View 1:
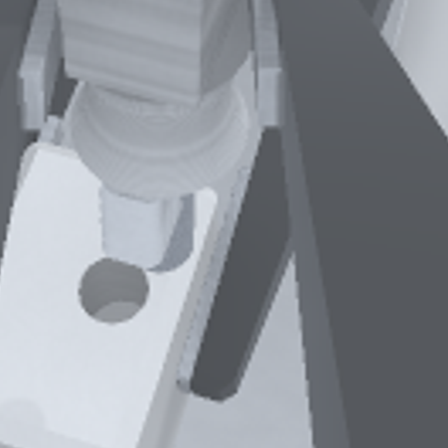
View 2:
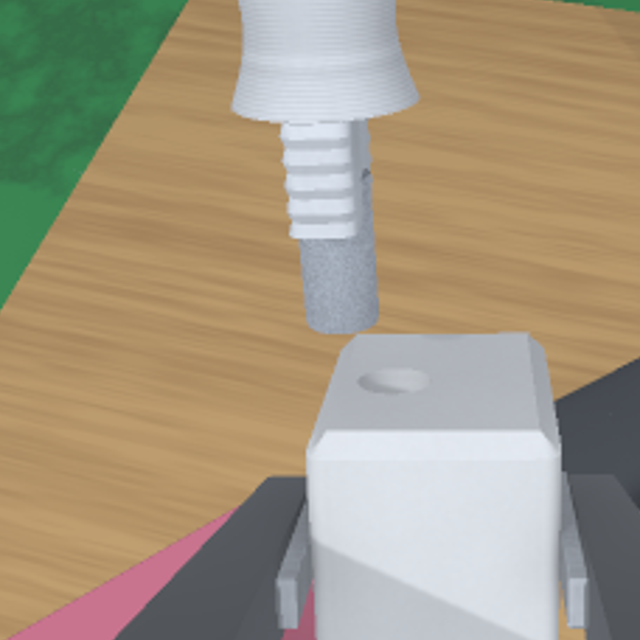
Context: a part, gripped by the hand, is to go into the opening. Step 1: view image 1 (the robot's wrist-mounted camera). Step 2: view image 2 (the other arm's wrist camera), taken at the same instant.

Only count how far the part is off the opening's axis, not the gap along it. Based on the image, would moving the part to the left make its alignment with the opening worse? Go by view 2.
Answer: Yes
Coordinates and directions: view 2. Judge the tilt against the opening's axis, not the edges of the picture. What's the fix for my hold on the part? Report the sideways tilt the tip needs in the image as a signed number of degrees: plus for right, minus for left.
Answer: -2°
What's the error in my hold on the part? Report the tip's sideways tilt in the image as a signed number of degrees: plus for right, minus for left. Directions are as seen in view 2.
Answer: 2°
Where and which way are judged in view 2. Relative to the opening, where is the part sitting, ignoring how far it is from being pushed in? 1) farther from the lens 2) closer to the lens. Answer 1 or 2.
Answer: 2
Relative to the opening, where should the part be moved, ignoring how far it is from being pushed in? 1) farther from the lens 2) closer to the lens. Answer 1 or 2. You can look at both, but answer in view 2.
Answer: 1
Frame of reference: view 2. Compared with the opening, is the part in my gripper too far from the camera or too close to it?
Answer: It's too close to the camera.
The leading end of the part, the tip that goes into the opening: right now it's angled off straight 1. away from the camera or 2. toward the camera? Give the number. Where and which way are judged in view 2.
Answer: 1
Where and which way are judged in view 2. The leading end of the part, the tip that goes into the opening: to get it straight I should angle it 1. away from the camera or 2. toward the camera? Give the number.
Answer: 2
